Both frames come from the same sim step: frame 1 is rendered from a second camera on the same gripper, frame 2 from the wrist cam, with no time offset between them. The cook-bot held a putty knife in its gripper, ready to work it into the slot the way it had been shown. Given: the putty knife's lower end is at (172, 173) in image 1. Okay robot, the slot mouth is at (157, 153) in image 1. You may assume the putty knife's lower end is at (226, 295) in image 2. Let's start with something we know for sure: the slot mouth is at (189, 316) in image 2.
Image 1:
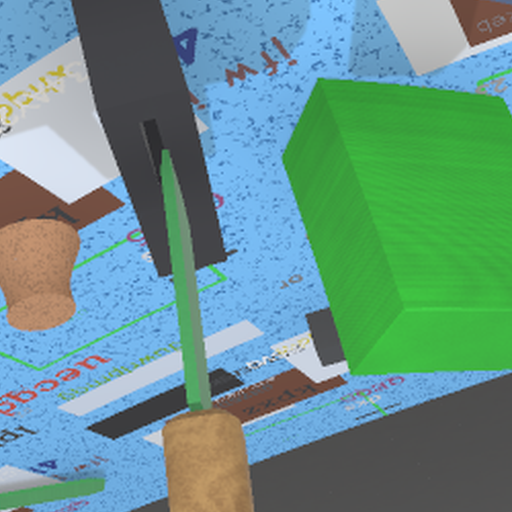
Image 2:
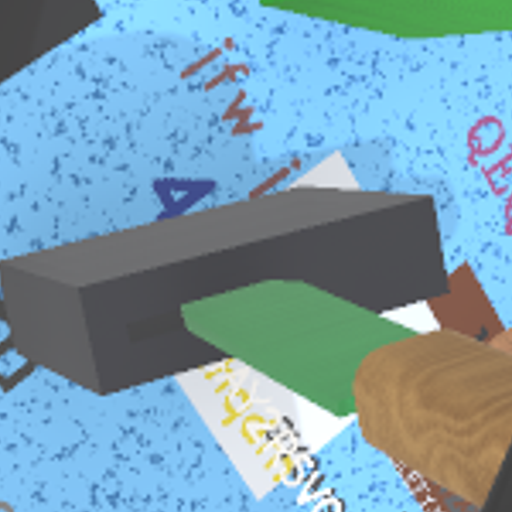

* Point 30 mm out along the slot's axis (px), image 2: (263, 338)

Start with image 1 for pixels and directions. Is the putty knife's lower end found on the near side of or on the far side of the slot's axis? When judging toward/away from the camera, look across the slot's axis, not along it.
Far side

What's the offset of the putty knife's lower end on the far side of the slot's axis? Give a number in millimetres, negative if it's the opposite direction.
7
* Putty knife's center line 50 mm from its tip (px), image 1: (196, 370)
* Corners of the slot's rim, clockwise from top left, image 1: (138, 122), (155, 118), (173, 181), (158, 184)
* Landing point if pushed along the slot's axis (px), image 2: (224, 295)
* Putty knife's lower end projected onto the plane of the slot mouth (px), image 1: (171, 169)

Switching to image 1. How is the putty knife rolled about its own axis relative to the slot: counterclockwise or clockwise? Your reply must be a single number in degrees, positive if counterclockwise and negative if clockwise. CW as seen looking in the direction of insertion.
1
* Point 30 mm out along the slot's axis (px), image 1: (186, 264)
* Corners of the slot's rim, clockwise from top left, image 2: (126, 323), (247, 290), (251, 309), (130, 343)

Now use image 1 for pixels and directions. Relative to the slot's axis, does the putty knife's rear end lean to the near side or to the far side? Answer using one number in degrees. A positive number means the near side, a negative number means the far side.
1

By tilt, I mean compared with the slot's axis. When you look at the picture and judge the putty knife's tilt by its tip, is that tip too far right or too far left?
The tip is too far right.

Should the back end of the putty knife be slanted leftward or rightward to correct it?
It should be slanted rightward.

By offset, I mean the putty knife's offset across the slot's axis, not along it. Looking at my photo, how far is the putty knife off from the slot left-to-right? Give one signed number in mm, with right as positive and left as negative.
+2 mm

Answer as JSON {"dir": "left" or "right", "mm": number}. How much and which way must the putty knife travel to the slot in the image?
{"dir": "left", "mm": 2}

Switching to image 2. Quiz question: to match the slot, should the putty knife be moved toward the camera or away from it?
Toward it

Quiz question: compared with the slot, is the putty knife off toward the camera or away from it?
Away from it

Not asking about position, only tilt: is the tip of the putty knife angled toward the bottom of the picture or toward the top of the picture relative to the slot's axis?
Up
